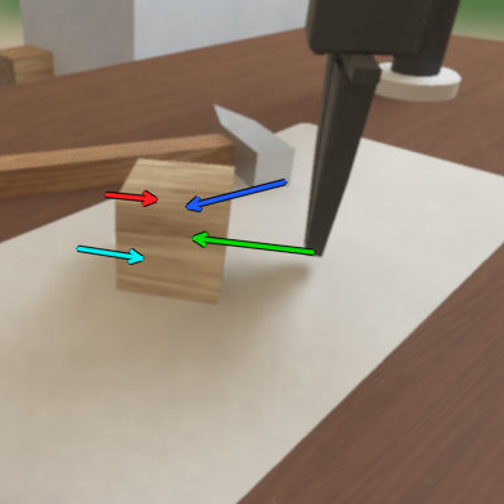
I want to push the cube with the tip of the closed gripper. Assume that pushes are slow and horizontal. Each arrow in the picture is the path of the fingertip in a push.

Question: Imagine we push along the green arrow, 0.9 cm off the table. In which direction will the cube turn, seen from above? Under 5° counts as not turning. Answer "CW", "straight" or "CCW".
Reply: CCW
